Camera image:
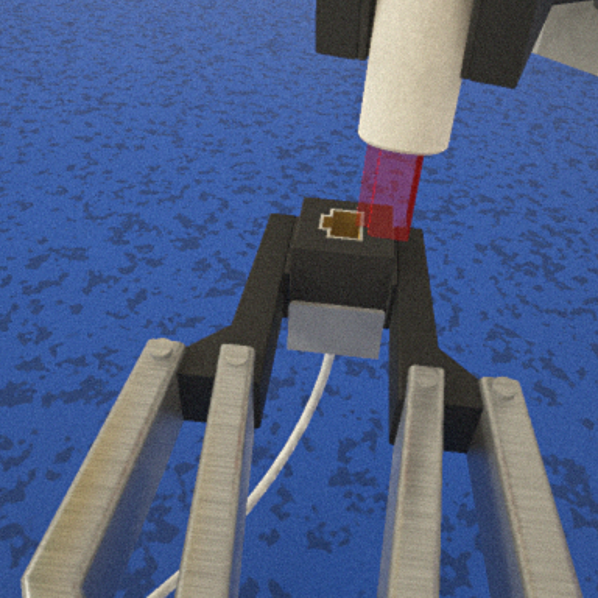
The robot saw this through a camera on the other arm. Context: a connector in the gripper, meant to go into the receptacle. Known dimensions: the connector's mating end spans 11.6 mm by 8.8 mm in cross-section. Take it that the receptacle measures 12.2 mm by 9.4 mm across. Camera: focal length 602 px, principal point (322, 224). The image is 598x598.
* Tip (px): (387, 225)
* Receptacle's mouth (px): (345, 224)
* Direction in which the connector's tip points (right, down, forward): [-0.11, 0.91, 0.41]
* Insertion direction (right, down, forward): [-0.07, 0.85, 0.53]
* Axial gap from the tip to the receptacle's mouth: 25.0 mm
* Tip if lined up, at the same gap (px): (355, 131)
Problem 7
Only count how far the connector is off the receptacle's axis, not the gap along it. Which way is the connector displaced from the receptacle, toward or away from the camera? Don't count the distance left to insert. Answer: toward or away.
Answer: toward
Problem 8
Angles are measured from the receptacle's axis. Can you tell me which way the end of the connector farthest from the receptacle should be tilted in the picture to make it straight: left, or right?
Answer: Left
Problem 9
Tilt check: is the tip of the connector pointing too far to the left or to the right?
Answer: left
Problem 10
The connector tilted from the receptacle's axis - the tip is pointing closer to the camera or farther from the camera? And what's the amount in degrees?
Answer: Closer, 8 deg
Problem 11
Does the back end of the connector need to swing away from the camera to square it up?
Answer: No
